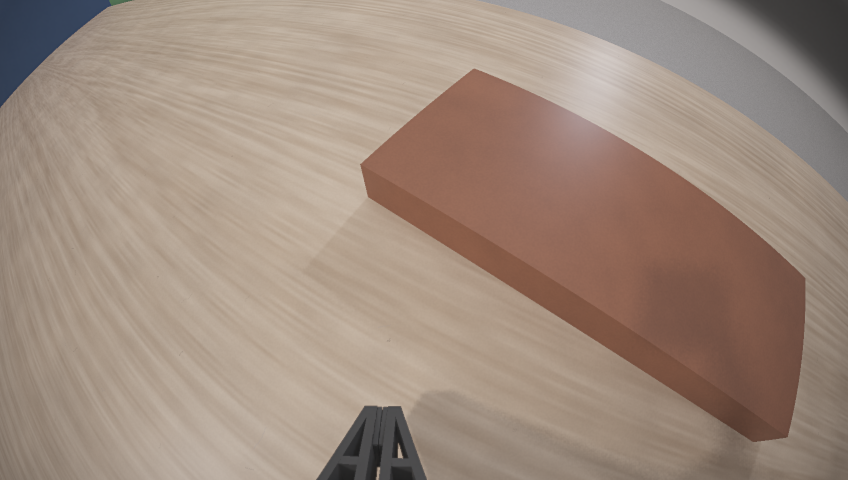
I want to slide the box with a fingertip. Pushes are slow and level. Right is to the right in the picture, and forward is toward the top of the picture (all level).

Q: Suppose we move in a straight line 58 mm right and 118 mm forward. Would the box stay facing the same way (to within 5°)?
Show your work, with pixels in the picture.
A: The push goes from (384, 418) to (525, 129).
In the picture, it goes mostly up.
The center of mass is at (634, 241). Projected to the push's height, it's at (641, 233).
The push's line passes left of the center of mass.
Pushing up, left of the center of mass, turns it clockwise.
Answer: No.
